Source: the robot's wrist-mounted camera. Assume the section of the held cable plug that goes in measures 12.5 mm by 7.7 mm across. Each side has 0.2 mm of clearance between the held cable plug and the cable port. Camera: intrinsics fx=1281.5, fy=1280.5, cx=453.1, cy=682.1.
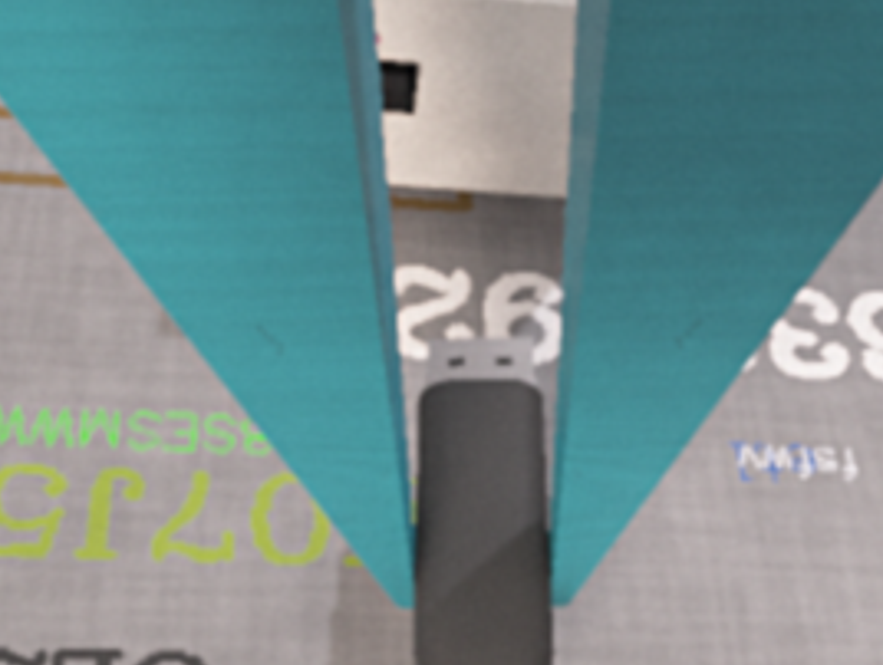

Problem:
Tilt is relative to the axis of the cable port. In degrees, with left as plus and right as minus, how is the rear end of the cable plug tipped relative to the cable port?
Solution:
+2°

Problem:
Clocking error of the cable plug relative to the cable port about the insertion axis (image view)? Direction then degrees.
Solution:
CCW 8 deg

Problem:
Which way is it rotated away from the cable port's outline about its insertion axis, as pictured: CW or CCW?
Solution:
CCW

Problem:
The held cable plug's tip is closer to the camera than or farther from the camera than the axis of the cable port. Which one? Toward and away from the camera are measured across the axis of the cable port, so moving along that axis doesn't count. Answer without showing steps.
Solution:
farther

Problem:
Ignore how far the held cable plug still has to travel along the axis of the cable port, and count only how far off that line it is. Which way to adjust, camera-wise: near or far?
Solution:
Near.
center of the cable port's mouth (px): (368, 85)
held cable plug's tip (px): (479, 359)
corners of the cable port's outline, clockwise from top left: (320, 53), (420, 62), (415, 115), (318, 107)
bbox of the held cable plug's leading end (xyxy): [426, 335, 533, 382]
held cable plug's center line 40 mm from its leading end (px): (483, 648)
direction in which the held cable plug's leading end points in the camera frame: [0.00, -0.88, 0.48]
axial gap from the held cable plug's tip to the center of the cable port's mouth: 42.1 mm
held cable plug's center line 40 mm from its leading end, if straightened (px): (495, 652)
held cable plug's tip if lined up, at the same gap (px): (368, 330)
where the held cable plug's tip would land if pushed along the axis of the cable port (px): (467, 117)
